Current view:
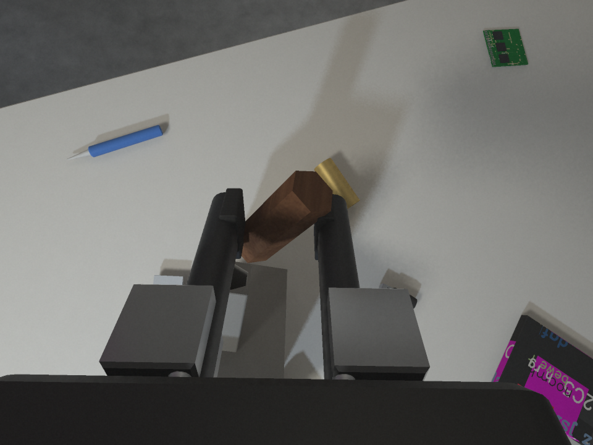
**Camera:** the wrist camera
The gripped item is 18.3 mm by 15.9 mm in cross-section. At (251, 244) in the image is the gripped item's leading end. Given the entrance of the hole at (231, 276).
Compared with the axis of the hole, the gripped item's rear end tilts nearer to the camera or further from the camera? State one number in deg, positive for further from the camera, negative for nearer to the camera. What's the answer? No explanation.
-19

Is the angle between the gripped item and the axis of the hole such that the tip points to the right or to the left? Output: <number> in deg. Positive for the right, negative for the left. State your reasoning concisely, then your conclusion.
Tip at (251, 244)
30 mm back along its center line: (288, 212)
If it were straight, that would be at (262, 186)
The difference has a component of 29.1 px to the right
At about 2.64 px/mm, that's 29.1 / 2.64 = 11.0 mm
Its rear end leans asin(11.0 / 30) = 22° that way, so its tip points to the left
Answer: -22

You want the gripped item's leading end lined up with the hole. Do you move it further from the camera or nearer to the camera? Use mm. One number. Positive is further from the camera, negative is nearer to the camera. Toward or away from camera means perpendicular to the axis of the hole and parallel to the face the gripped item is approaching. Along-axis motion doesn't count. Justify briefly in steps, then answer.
Tip at (251, 244), hole at (231, 276)
Gap along the axis ≈ 36.4 mm
Pushed straight in, it lands at (242, 300)
Its miss has a component of 22.1 px nearer to the camera
Scale that way ≈ 1.5 px/mm
Offset = 22.1 / 1.5 = 14.7 mm
Answer: +14.7

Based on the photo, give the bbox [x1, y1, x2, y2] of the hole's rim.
[213, 264, 247, 289]

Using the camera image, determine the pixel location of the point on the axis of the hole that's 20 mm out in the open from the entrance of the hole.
(235, 247)

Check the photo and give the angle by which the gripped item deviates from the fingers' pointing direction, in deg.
74 degrees

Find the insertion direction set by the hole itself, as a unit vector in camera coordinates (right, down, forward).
[-0.20, 0.78, 0.59]

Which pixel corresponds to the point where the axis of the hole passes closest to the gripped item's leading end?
(238, 221)
